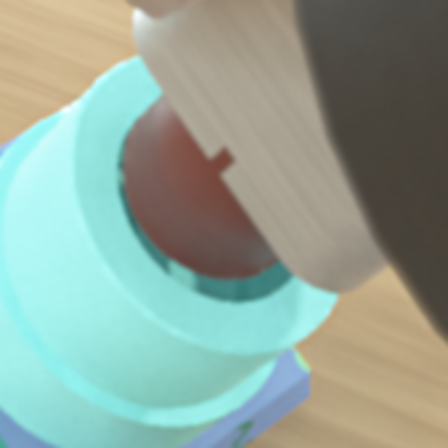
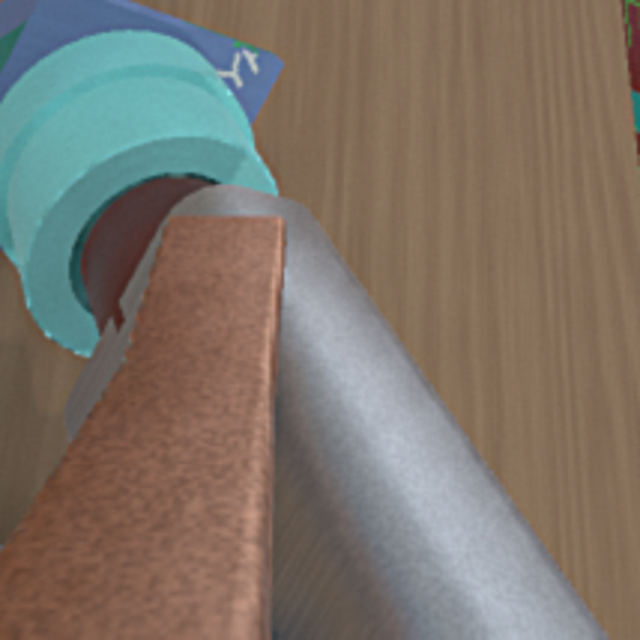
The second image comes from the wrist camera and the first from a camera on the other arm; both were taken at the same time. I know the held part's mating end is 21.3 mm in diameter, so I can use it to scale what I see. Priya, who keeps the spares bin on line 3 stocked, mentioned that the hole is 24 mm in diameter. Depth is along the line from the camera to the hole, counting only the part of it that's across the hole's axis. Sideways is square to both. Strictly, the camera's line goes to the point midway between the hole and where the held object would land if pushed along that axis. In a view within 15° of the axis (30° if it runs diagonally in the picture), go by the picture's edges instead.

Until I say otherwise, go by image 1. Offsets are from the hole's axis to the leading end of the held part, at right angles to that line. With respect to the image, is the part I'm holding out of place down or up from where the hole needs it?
up
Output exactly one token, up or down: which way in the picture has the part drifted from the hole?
up
